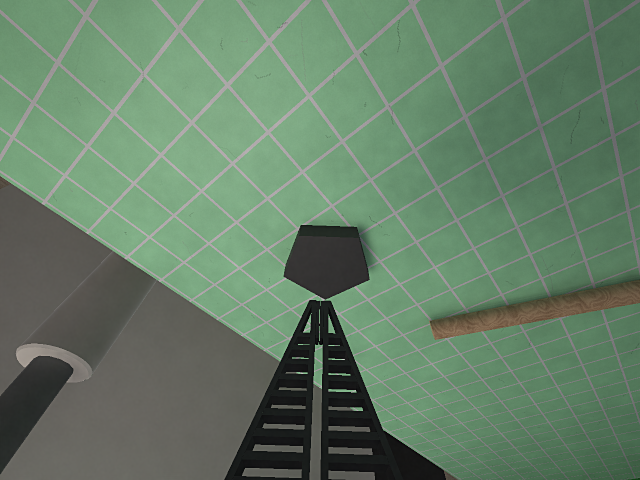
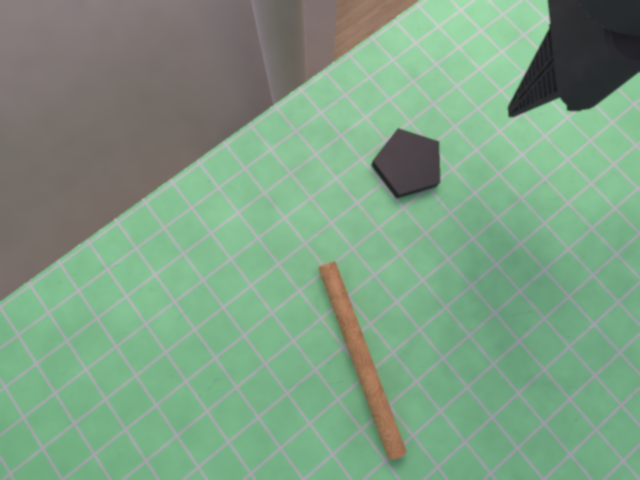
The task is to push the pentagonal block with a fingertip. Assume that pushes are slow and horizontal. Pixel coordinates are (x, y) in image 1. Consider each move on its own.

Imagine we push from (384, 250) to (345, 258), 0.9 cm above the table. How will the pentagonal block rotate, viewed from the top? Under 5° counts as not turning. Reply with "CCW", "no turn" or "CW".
no turn

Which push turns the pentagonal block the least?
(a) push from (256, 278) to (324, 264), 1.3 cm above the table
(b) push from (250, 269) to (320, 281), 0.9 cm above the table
(a)

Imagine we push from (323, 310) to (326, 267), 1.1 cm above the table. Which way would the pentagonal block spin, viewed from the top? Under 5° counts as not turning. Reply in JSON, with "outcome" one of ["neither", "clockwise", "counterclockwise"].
{"outcome": "neither"}

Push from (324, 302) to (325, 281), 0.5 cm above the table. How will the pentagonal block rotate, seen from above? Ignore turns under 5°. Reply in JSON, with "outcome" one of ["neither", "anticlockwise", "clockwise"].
{"outcome": "neither"}

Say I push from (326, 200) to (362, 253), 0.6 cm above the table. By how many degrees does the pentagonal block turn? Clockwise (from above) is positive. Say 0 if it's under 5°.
32

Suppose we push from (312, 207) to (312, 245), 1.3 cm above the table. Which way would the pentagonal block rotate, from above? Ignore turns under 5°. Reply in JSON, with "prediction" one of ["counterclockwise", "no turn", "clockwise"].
{"prediction": "counterclockwise"}
